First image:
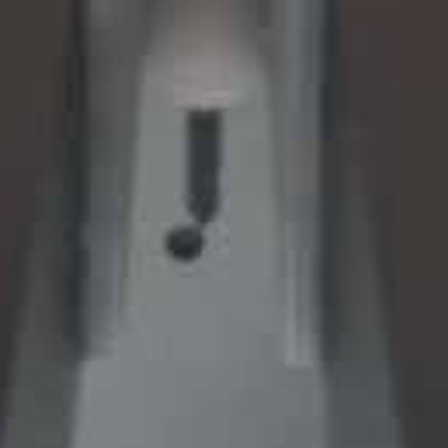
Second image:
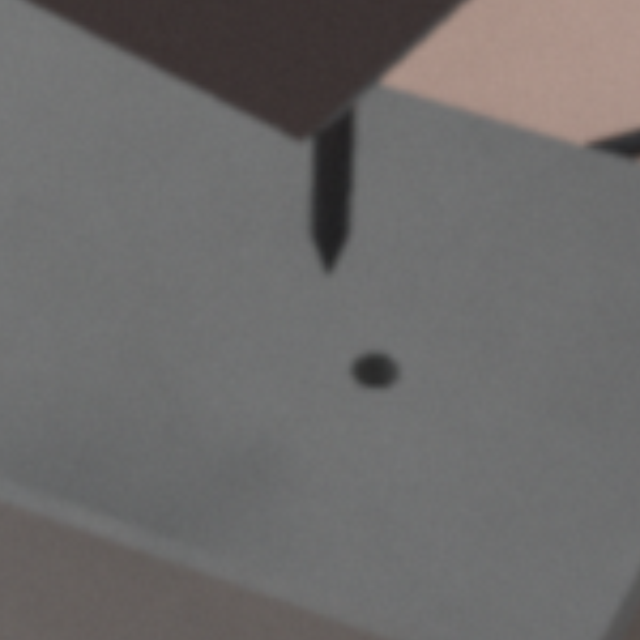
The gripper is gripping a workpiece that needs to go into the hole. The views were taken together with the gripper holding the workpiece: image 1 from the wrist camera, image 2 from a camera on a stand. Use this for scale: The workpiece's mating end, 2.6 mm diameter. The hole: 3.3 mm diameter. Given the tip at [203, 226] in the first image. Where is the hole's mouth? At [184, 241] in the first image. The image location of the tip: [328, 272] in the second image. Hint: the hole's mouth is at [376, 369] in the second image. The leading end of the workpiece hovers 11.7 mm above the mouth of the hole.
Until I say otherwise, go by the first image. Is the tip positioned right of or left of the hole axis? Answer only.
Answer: right

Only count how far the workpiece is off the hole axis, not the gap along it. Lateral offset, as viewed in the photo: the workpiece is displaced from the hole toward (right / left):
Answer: Right

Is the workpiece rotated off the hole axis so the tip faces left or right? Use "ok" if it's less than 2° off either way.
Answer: left

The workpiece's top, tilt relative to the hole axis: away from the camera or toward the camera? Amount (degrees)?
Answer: away, 1°

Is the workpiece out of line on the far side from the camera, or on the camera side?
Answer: On the camera side, 3.7 mm.
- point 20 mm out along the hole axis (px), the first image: [159, 149]
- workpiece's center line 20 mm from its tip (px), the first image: [204, 111]
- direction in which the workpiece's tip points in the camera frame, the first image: [0.01, 0.57, 0.82]
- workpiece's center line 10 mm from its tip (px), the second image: [332, 163]
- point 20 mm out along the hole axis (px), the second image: [372, 142]
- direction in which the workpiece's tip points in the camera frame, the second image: [-0.05, 0.52, 0.85]
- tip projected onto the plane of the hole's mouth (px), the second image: [333, 400]
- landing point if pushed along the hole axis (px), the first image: [215, 276]

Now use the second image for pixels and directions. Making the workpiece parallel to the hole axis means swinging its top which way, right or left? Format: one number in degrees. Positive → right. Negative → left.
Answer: -3
